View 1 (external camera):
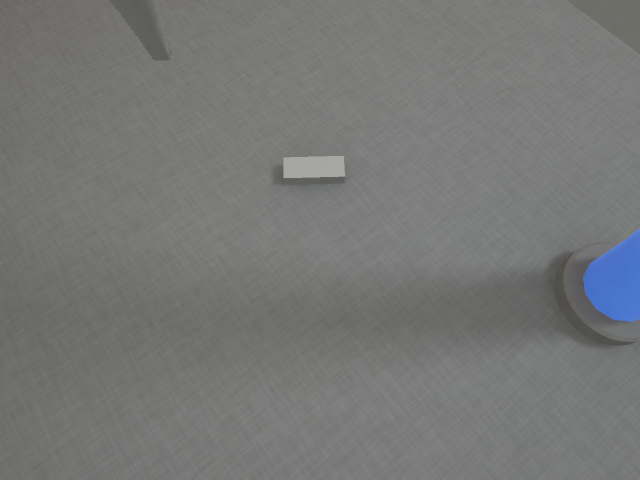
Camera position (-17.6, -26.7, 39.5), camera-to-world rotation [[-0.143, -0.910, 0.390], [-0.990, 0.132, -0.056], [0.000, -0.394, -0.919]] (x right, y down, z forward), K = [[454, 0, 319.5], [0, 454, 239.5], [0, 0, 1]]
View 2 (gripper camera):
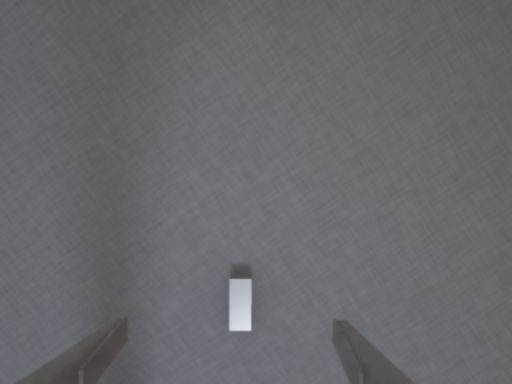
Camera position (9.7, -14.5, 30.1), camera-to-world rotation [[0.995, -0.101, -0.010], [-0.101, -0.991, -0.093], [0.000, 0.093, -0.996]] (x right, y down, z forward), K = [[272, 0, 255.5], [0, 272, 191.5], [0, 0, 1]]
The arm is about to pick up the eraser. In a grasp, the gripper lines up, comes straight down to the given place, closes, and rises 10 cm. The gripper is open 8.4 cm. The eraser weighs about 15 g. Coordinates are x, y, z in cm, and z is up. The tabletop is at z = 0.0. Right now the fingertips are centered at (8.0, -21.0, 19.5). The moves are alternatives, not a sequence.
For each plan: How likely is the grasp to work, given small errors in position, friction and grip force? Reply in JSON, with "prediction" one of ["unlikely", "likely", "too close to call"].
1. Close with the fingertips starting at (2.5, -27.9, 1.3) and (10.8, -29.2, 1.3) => {"prediction": "too close to call"}
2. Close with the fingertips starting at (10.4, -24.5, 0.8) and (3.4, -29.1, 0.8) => {"prediction": "unlikely"}
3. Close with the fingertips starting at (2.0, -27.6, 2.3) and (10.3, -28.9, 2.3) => {"prediction": "unlikely"}
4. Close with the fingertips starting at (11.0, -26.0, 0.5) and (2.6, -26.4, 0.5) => {"prediction": "unlikely"}
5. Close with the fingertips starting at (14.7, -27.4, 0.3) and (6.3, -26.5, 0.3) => {"prediction": "unlikely"}
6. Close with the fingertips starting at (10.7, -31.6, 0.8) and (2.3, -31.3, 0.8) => {"prediction": "likely"}
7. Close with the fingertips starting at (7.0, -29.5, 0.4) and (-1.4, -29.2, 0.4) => {"prediction": "unlikely"}
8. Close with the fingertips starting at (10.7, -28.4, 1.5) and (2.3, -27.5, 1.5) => {"prediction": "unlikely"}
